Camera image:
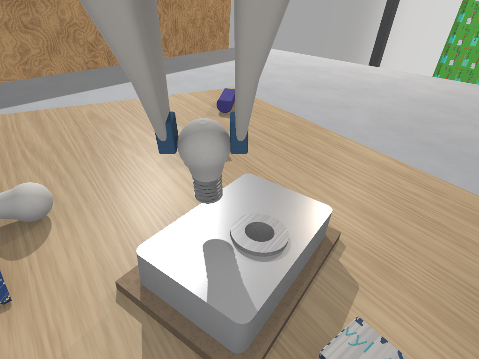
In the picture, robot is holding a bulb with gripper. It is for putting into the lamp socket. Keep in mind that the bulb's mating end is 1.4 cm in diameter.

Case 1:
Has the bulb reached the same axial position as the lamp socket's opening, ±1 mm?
no
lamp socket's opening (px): (259, 231)
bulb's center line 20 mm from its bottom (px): (205, 161)

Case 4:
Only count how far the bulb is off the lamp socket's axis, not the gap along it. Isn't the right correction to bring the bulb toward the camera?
Yes

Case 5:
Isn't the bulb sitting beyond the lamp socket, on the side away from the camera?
Yes
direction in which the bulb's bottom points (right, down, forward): [0.00, 0.77, 0.64]
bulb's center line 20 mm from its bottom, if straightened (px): (210, 158)

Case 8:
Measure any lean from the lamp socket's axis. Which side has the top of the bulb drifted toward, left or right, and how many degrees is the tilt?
Left, 4°

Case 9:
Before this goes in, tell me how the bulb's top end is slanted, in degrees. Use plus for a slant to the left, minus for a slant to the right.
+4°
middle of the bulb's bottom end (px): (208, 194)
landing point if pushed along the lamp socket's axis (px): (208, 214)

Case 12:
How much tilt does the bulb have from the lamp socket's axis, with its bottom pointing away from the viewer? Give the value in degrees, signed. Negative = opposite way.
9

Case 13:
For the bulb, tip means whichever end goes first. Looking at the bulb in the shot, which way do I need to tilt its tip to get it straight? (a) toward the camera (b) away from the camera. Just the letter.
a
